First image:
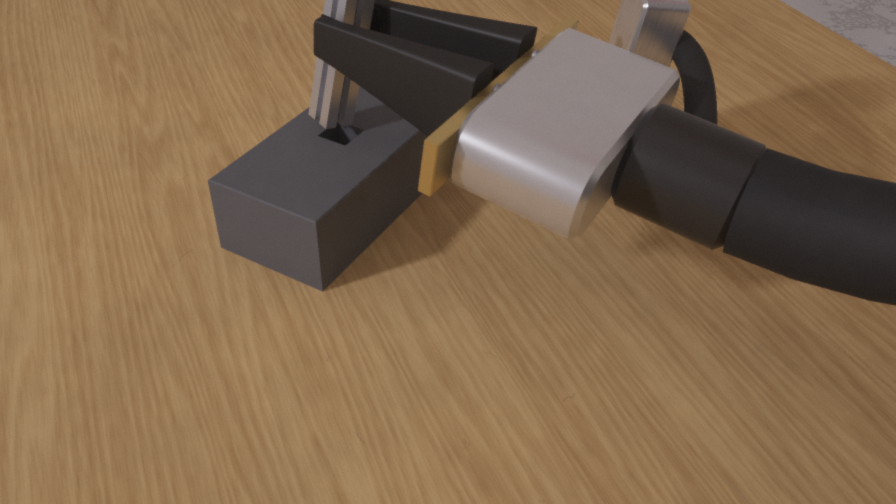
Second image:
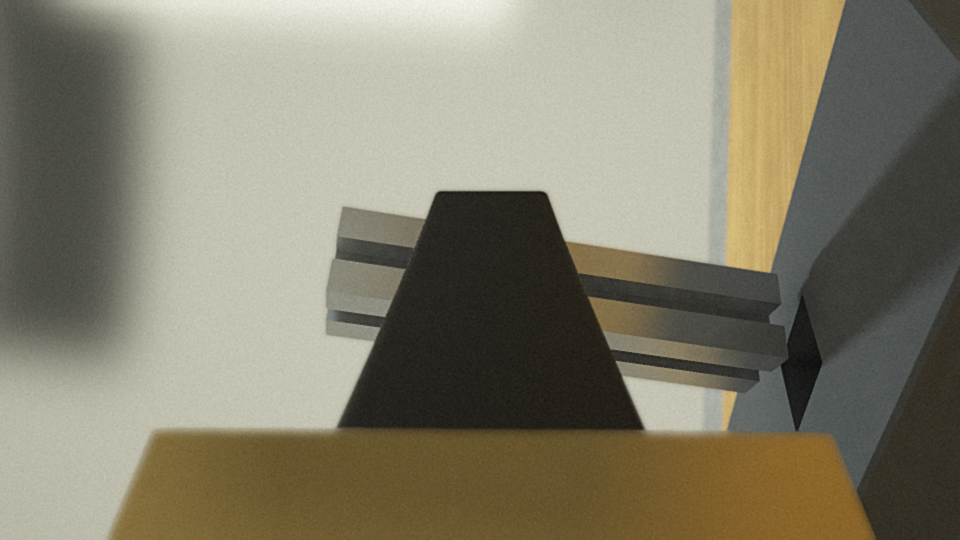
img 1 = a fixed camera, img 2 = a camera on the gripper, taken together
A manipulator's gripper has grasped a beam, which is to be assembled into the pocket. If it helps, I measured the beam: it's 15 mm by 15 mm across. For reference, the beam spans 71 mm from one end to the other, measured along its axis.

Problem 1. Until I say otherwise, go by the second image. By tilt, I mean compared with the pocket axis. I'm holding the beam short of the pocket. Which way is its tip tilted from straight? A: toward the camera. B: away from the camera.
B
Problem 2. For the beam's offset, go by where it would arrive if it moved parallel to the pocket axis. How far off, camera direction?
4 mm too far from the camera.
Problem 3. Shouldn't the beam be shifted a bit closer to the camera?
Yes
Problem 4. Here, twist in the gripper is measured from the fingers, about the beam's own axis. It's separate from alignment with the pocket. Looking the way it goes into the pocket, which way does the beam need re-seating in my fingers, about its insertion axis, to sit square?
Counterclockwise
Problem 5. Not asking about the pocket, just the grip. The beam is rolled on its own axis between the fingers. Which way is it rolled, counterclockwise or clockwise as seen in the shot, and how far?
Clockwise, 21°
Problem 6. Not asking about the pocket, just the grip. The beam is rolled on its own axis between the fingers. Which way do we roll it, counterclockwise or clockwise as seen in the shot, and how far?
Counterclockwise, 21°
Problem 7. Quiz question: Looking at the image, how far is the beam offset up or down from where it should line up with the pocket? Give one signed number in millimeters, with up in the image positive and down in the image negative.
+4 mm
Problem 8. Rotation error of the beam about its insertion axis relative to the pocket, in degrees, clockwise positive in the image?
+21
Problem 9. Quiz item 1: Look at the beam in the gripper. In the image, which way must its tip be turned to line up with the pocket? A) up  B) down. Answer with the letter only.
A
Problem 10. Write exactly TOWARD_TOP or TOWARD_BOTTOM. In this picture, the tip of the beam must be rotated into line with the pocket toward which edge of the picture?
TOWARD_TOP
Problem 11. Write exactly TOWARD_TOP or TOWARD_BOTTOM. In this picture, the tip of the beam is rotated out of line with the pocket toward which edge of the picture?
TOWARD_BOTTOM
